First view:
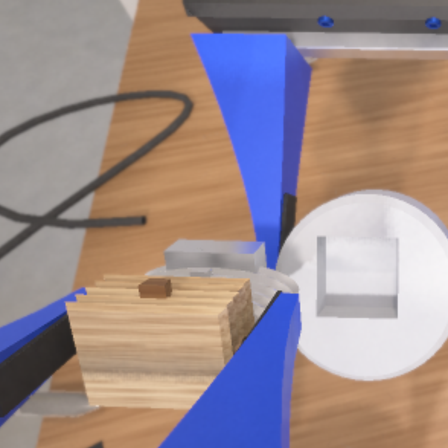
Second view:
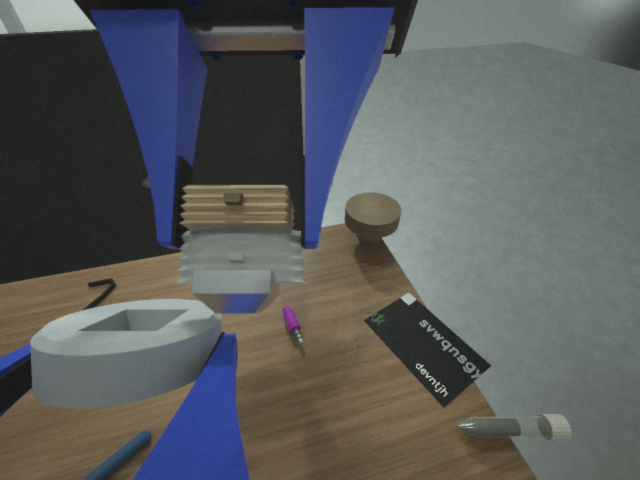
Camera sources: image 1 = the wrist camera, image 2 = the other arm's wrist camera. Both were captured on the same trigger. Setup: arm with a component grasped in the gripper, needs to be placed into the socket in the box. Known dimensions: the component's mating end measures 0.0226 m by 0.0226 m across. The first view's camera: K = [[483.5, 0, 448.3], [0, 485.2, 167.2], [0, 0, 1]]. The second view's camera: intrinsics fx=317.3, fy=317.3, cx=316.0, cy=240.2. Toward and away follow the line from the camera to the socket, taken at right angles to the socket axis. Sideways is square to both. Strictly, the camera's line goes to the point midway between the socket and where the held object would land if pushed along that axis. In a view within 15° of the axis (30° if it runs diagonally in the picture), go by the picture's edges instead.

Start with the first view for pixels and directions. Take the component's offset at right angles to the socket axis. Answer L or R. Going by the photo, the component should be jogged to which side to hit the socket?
R
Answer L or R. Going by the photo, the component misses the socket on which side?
L
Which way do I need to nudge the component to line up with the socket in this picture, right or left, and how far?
Right, 33.6 mm
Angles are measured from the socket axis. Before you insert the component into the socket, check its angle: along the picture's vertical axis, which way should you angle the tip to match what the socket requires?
Down
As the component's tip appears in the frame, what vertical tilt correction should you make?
Tip tilted down
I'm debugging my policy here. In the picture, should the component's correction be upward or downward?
Downward
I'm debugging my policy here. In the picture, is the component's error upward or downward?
Upward
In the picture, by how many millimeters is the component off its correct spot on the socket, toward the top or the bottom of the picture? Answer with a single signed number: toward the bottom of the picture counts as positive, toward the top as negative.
-3.1 mm
